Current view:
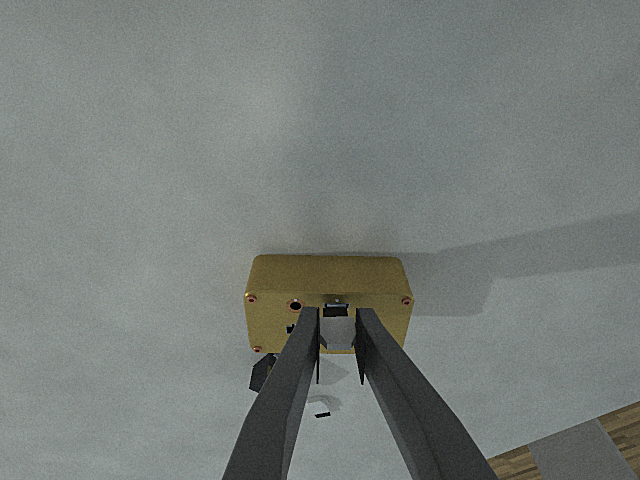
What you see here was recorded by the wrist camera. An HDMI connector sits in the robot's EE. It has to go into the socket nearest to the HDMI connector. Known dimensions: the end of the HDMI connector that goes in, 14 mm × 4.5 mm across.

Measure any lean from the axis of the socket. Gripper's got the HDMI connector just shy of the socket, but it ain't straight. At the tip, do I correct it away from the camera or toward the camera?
Toward
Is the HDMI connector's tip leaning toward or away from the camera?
It's leaning away from the camera.
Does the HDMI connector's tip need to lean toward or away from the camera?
It needs to lean toward the camera.
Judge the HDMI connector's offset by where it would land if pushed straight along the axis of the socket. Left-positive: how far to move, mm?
-1 mm
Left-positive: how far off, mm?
1 mm
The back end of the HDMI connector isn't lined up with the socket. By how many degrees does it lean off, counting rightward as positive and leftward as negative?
+3°
